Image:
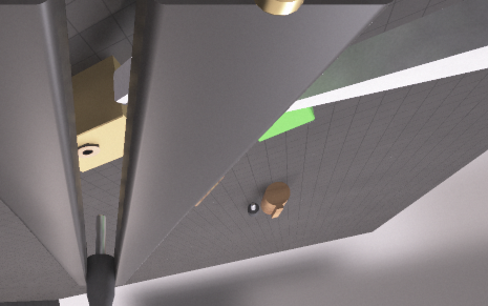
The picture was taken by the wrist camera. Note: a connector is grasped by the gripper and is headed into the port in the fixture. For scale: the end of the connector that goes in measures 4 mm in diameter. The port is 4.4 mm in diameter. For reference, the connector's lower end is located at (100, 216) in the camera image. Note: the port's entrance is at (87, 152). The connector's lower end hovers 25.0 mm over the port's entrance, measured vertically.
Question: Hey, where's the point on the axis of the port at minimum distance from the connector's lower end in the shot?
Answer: (98, 214)
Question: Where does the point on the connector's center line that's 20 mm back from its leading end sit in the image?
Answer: (100, 263)
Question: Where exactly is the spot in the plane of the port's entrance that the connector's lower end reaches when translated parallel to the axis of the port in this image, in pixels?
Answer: (90, 154)
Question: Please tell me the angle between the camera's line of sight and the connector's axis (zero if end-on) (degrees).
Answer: 63
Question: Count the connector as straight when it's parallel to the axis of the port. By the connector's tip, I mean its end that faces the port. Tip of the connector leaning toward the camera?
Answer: No
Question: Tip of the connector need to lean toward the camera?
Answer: Yes
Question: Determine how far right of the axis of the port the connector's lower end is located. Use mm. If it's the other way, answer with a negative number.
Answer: 0.8
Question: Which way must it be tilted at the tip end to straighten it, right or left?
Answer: left
